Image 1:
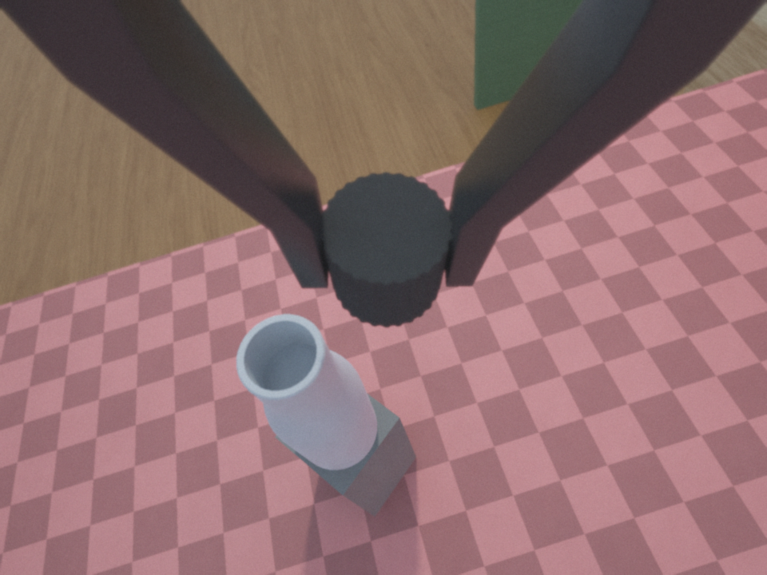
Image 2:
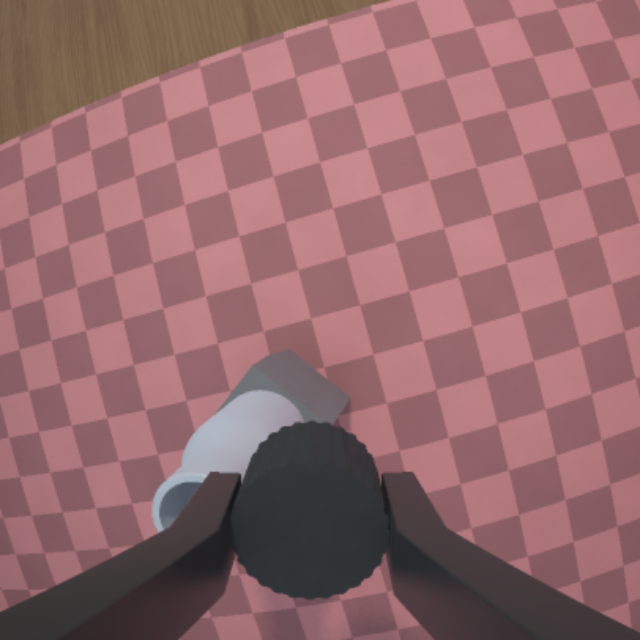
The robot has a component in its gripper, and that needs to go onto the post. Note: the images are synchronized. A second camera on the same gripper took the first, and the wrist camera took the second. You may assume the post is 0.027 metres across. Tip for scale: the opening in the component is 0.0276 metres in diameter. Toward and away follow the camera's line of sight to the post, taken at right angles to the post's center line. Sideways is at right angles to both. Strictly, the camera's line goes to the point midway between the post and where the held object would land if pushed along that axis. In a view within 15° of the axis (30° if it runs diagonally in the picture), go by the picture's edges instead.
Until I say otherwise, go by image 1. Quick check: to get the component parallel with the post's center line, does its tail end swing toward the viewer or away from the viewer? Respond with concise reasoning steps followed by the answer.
Leading end at (386, 276)
20 mm back along its center line: (386, 240)
If it were straight, that would be at (379, 236)
The difference has a component of 5.6 px toward the viewer
At about 3.38 px/mm, that's 5.6 / 3.38 = 1.7 mm
Its tail end leans asin(1.7 / 20) = 5° that way, so its leading end points away from the viewer
So: away
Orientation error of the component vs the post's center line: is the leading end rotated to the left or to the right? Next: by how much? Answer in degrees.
left, 3°
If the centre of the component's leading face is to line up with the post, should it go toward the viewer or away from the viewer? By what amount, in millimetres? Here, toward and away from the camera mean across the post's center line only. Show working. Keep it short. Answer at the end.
Image 1: leading end at (386, 276), post at (280, 354)
Image 2: leading end at (312, 482), post at (197, 518)
Let g be the gap along the axis, d the offset away from image 1's camera, and s the offset to the right in image 1
s ≈ 37.1 mm
In image 1 it looks -1.0 mm out along the axis: 0.45 g + 0.86 d - 0.25 s = -1.0
In image 2 it looks -22.9 mm out along the axis: 0.48 g - 0.44 d - 0.76 s = -22.9
Solving: g = 13.4 mm, d = 2.6 mm
So: toward, 2.6 mm
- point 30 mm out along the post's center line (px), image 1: (245, 310)
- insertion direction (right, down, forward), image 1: [0.09, 0.48, 0.87]
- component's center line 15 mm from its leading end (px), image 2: (310, 509)
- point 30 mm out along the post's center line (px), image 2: (159, 566)
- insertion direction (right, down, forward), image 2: [0.08, 0.04, 1.00]
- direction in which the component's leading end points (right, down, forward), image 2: [0.00, -0.01, 1.00]
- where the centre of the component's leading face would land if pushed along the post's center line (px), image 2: (317, 465)
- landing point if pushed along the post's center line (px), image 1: (390, 298)
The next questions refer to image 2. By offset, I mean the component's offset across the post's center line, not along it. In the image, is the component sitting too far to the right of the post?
Yes
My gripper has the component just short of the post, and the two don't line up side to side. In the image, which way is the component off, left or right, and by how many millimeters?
Right, 20.6 mm
